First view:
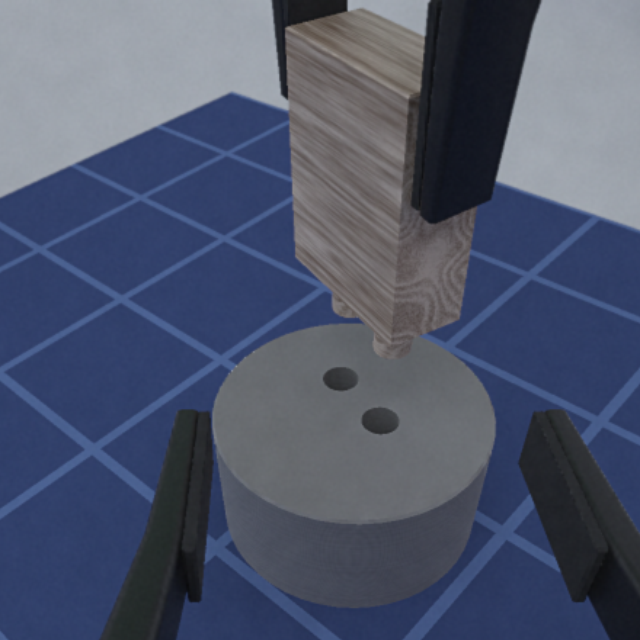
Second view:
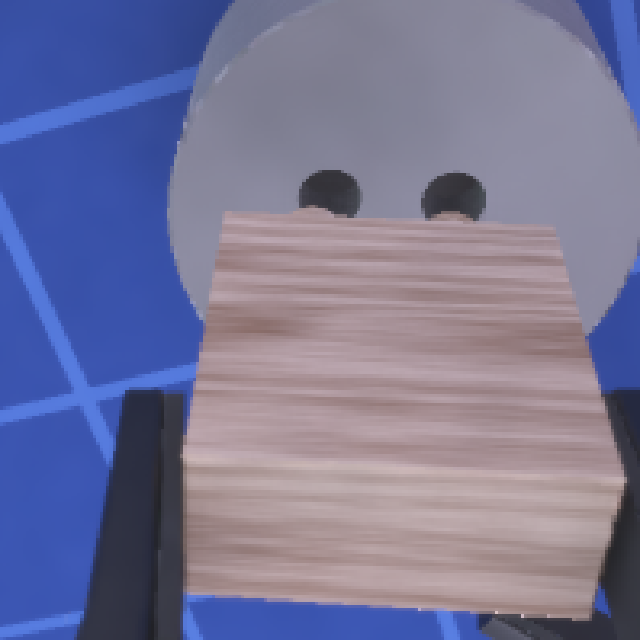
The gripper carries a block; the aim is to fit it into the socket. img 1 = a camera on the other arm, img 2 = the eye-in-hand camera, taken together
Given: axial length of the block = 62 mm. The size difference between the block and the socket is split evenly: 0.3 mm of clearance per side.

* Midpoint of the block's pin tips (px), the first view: (370, 328)
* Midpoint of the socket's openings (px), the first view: (359, 399)
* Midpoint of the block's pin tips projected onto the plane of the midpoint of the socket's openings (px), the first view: (366, 388)
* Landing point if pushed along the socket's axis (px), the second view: (376, 177)
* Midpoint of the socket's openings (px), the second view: (391, 200)
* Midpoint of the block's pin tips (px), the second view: (380, 237)
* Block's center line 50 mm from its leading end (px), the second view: (389, 464)
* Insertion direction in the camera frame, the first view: [0.05, 0.68, 0.73]
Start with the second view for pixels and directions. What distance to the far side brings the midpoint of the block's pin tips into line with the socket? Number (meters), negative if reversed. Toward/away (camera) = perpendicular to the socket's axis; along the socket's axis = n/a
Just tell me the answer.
0.0038
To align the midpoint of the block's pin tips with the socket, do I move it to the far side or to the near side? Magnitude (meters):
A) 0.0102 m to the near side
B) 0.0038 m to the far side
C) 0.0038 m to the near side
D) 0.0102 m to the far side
B
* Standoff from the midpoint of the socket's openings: 0.0196 m
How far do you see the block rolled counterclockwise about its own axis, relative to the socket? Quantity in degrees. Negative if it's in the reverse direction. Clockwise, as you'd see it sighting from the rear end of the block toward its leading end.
-0.8
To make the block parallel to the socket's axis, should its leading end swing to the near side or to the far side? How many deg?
Far side, 1.0°
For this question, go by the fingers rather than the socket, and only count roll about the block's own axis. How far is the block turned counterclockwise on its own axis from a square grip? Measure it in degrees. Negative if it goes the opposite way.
-0.1
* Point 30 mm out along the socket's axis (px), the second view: (398, 299)
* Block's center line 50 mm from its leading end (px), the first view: (380, 116)
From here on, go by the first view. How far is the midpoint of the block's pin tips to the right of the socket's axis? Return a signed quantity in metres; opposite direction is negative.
0.0015
